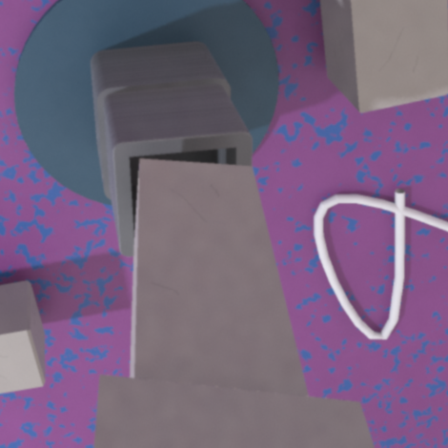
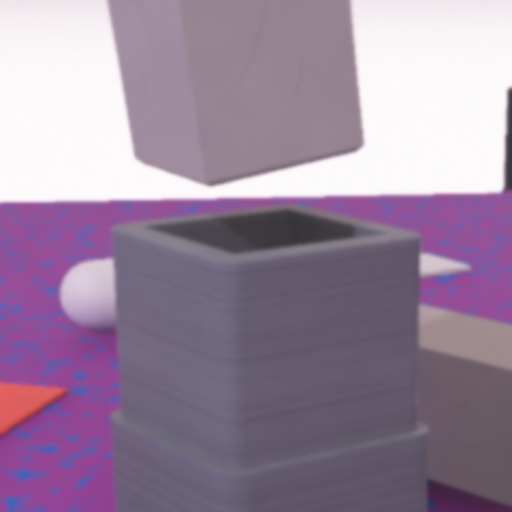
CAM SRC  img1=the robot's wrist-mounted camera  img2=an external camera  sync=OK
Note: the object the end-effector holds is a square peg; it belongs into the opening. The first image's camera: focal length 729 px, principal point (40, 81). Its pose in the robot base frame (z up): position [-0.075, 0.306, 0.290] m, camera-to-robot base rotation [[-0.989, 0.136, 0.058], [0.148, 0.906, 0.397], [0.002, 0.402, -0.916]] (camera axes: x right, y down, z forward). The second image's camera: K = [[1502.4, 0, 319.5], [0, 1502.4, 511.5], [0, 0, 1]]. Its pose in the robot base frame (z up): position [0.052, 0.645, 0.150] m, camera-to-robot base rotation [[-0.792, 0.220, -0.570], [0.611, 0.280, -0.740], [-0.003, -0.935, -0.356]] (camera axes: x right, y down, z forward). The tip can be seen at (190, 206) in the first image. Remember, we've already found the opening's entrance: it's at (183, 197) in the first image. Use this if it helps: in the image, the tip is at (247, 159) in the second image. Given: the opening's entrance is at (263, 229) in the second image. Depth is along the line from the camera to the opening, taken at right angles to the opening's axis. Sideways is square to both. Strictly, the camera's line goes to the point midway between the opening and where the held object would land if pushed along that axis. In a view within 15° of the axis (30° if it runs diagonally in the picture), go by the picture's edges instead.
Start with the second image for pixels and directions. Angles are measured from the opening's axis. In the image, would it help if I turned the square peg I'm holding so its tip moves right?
No
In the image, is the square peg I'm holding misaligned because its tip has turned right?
Yes
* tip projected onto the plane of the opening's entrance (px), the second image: (249, 226)
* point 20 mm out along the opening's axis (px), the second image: (261, 112)
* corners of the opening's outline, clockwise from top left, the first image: (129, 156), (236, 147), (235, 236), (134, 244)
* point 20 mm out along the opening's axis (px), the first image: (197, 237)
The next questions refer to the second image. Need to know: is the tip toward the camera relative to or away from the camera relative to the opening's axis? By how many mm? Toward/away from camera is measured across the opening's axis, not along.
3.8 mm away
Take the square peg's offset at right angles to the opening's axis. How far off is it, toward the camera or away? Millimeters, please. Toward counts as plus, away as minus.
-3.8 mm
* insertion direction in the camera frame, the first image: [0.00, -0.40, 0.92]
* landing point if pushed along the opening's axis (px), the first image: (183, 184)
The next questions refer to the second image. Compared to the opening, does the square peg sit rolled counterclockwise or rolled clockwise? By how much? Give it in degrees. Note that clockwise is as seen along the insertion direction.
6° clockwise
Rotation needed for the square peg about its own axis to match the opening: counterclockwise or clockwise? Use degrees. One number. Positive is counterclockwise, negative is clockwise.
6
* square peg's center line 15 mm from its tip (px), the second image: (235, 71)
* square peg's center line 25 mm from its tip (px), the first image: (195, 262)
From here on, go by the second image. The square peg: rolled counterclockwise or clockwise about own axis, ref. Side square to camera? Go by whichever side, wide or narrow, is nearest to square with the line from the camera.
counterclockwise
